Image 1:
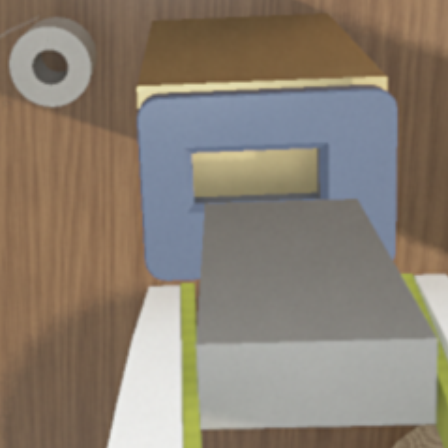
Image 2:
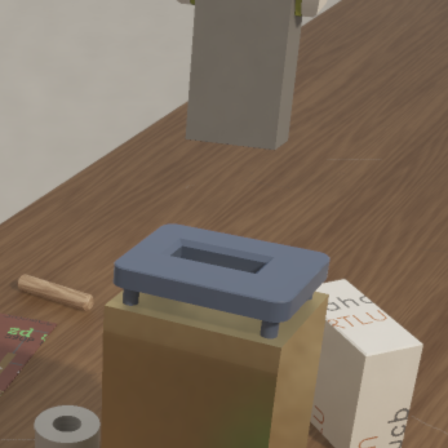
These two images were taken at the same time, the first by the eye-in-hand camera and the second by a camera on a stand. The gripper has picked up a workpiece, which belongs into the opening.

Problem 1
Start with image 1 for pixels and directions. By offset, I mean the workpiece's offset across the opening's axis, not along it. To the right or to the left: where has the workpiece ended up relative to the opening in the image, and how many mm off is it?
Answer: To the right, 1.7 mm
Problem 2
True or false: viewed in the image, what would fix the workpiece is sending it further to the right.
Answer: False
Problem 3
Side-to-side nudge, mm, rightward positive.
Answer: -1.7 mm
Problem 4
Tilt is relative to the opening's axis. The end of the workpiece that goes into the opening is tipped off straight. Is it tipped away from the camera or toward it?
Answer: away
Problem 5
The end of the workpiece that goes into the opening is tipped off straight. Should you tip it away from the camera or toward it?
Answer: toward
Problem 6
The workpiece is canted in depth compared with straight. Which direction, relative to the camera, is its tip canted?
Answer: Away from the camera
